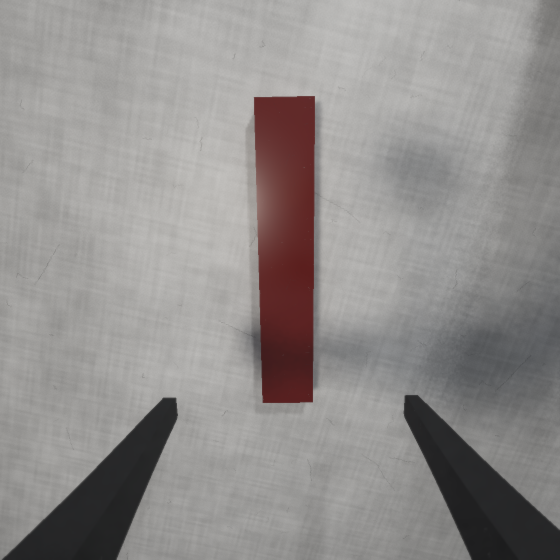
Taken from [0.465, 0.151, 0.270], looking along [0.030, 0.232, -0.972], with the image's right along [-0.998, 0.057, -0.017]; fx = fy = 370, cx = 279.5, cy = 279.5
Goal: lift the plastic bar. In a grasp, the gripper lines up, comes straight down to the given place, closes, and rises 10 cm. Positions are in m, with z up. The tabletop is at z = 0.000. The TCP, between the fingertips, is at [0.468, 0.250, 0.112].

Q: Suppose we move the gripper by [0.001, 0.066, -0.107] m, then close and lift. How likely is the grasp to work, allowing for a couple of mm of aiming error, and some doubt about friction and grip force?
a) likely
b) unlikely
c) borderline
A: b

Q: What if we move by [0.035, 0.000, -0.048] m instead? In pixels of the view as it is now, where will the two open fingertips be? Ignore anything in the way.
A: [142, 364] and [320, 362]

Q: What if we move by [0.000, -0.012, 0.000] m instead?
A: [173, 384] and [404, 381]
